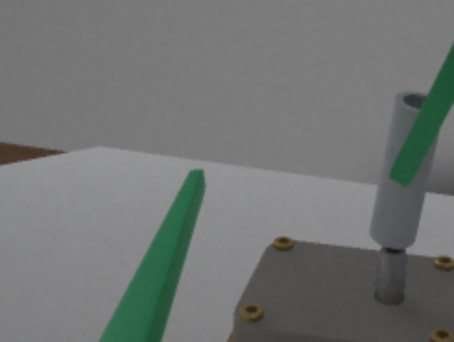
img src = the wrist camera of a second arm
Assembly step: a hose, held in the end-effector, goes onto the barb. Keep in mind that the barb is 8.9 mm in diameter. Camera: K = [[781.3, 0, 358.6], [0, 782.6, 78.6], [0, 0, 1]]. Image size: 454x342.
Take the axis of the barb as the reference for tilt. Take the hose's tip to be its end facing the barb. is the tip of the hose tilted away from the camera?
yes
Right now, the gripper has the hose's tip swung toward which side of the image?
Left
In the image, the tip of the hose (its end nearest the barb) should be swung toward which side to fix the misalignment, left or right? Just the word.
right
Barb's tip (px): (393, 249)
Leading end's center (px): (392, 235)
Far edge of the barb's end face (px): (394, 243)
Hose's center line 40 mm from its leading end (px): (418, 109)
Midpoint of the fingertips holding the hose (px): (401, 172)
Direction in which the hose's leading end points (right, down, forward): [-0.16, 0.91, 0.38]
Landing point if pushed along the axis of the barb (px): (391, 246)
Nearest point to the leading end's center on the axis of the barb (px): (394, 238)
